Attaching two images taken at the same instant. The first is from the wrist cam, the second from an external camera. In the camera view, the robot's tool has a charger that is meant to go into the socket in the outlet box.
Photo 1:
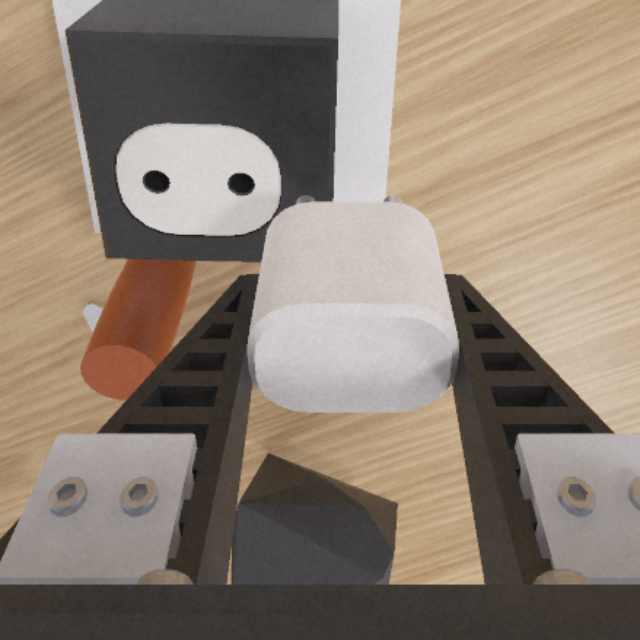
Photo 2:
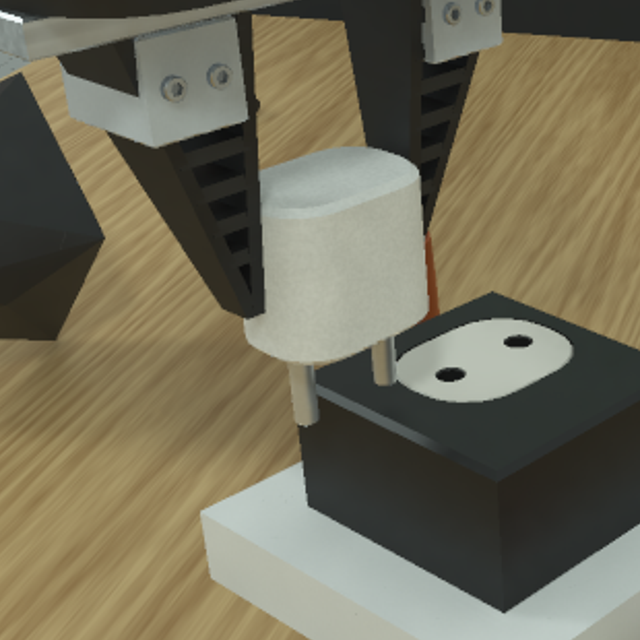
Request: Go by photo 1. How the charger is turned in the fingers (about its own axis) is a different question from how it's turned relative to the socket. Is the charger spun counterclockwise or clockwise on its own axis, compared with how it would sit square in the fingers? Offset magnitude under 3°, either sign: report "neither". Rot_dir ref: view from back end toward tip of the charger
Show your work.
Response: Across its tip, its midline runs from (296, 202) to (401, 202)
Square in the fingers, that would run from (296, 202) to (401, 202)
So it's rolled about 0°
Answer: neither

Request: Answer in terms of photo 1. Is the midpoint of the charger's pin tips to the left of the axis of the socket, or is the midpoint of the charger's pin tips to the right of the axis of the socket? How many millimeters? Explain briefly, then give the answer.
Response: Tip at (349, 202), socket at (198, 183)
Gap along the axis ≈ 3.9 mm
Pushed straight in, it lands at (349, 192)
Its miss has a component of 149.7 px right
Scale that way ≈ 4.46 px/mm
Offset = 149.7 / 4.46 = 33.6 mm
Answer: 33.6 mm right

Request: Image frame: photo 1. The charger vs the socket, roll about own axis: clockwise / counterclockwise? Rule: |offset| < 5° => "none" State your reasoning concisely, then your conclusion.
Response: Across its tip, its midline runs from (296, 202) to (401, 202)
Matched to the socket, that would run from (296, 200) to (401, 203)
So it's rolled about 2° counterclockwise
Answer: none
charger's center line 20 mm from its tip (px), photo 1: (350, 260)
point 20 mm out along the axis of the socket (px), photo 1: (178, 238)
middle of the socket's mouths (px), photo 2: (485, 357)
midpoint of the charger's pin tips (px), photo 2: (347, 401)
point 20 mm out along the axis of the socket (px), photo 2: (480, 269)
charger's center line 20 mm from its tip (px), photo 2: (338, 306)
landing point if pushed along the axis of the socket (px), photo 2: (349, 418)

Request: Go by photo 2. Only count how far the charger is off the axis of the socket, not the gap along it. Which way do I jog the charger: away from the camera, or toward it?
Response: away

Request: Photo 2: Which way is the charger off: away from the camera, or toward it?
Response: toward
